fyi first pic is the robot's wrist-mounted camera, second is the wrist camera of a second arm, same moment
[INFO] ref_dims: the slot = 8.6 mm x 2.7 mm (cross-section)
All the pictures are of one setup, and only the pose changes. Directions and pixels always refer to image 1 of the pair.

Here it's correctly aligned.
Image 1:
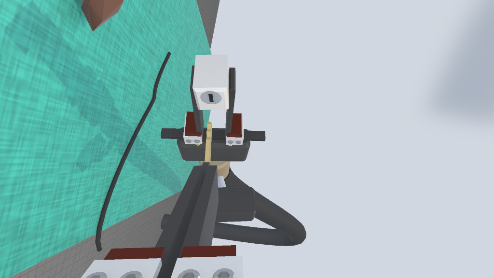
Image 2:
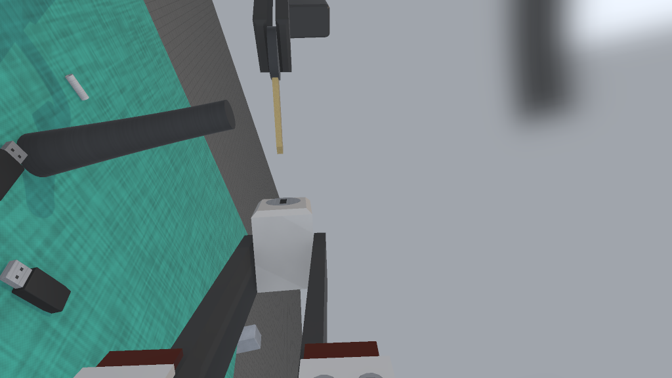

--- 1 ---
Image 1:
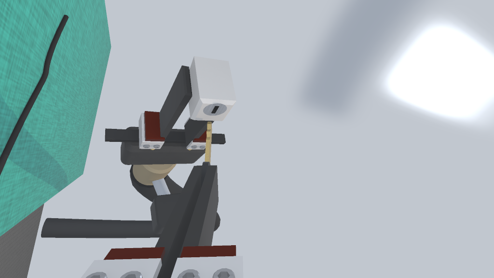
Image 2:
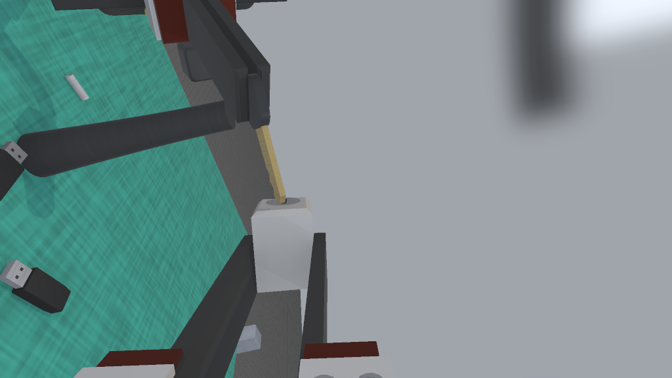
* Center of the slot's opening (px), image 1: (215, 109)

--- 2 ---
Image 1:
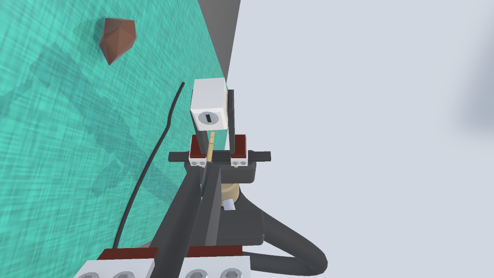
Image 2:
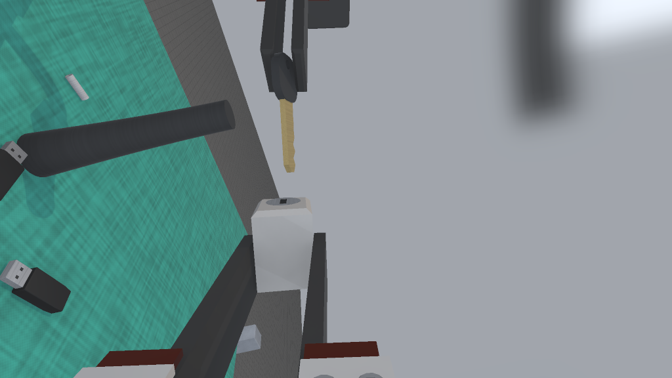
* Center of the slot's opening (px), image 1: (208, 118)
